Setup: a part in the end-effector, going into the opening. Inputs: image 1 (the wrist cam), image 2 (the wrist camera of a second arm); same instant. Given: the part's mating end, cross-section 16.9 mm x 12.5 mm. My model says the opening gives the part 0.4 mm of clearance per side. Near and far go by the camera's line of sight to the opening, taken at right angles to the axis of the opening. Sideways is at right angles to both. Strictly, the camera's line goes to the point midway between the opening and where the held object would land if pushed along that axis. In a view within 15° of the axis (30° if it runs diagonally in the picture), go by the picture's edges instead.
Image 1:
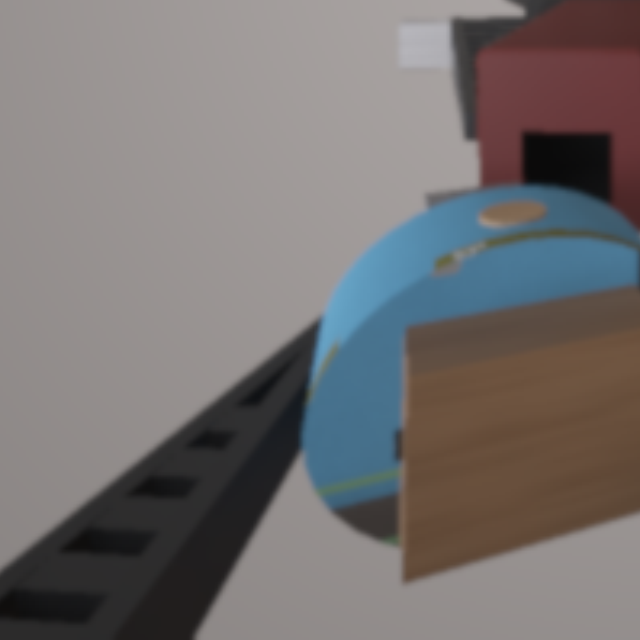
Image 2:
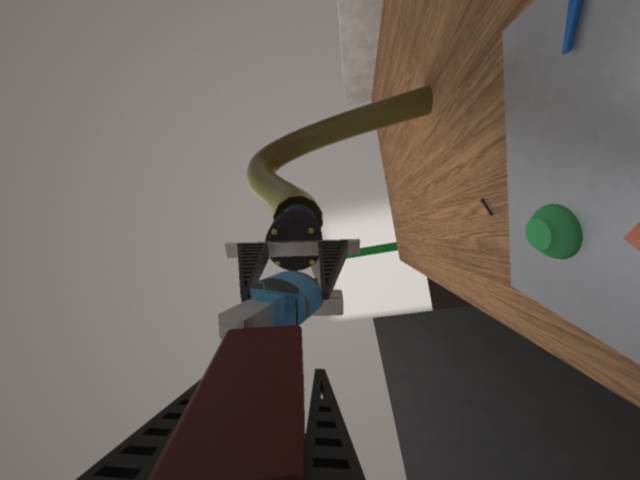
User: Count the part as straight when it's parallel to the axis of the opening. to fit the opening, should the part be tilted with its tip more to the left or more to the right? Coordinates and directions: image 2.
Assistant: right

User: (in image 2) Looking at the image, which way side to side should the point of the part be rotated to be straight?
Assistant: Right

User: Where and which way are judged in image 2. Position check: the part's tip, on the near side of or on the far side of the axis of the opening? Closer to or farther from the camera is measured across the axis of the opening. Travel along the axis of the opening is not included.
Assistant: Near side

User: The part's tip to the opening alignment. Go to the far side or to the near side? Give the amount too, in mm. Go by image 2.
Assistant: Far side, 2 mm

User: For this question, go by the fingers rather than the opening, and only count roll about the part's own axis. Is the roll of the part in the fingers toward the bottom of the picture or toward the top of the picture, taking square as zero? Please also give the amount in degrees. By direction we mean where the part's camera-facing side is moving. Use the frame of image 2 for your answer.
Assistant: 0 degrees

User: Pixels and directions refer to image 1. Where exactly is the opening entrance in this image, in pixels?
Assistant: (566, 166)

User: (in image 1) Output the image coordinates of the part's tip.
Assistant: (471, 221)

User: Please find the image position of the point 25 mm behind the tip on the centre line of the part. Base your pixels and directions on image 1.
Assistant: (488, 273)

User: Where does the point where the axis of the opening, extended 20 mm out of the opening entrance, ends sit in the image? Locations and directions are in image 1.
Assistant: (532, 214)

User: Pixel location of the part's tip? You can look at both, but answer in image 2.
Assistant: (231, 329)

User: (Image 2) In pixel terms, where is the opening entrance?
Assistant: (267, 350)

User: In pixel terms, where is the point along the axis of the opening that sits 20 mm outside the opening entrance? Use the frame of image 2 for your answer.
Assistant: (272, 326)

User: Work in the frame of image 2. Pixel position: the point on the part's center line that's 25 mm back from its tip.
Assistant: (264, 310)

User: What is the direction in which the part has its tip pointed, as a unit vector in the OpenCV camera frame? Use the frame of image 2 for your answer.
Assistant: [-0.41, 0.09, -0.91]

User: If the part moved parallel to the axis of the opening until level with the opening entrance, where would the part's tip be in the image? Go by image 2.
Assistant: (228, 335)

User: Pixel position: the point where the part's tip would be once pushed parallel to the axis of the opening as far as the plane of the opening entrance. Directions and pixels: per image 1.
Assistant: (481, 210)
